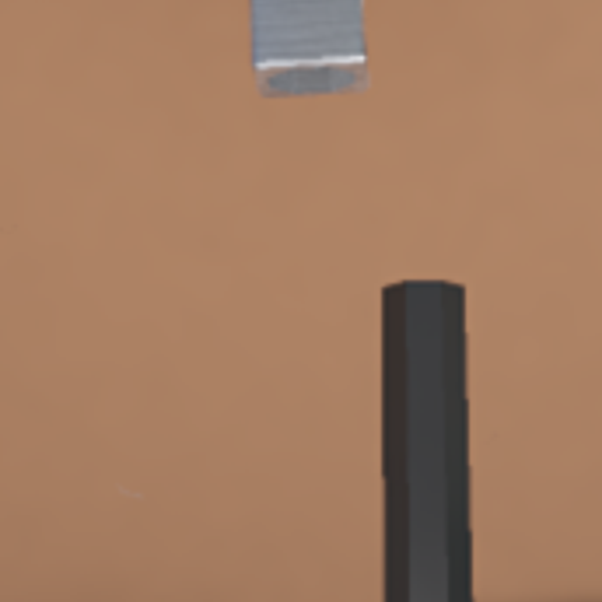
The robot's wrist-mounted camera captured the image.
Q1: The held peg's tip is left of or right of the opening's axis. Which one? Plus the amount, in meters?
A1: right, 0.0092 m
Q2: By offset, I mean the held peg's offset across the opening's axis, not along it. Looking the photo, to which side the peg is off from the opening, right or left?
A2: Right
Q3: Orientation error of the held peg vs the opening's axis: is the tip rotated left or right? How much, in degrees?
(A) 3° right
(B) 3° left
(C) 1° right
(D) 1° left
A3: A
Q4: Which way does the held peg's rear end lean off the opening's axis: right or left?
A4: left
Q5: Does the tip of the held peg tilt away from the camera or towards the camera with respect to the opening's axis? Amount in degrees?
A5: away, 6°
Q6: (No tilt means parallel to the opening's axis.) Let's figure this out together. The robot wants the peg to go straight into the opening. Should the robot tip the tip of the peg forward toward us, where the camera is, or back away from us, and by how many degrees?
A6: Forward toward us, 6 degrees.
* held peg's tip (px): [422, 291]
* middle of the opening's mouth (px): [311, 80]
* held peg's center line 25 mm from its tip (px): [427, 570]
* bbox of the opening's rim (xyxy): [267, 66, 355, 93]
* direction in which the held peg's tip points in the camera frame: [-0.03, -0.92, 0.39]
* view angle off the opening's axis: 73°
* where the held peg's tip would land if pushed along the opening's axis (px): [407, 71]
